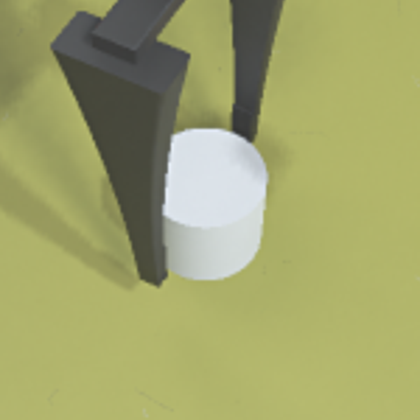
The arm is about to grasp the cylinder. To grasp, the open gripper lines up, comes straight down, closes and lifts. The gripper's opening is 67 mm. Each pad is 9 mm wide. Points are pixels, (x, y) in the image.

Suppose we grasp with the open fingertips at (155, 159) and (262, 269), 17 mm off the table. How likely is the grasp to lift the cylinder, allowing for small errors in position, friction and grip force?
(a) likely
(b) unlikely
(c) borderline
a
